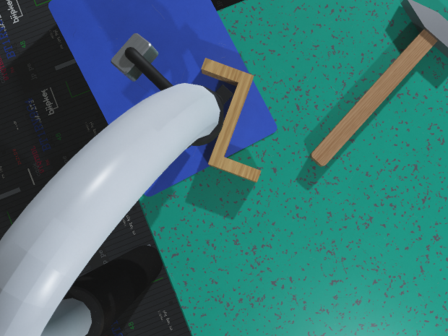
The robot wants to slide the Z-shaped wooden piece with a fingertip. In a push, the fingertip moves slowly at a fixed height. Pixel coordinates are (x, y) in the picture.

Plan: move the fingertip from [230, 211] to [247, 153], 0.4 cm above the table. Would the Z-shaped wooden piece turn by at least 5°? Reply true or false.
true

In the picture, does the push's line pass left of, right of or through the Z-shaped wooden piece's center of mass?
Right of it

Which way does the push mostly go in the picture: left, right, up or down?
up
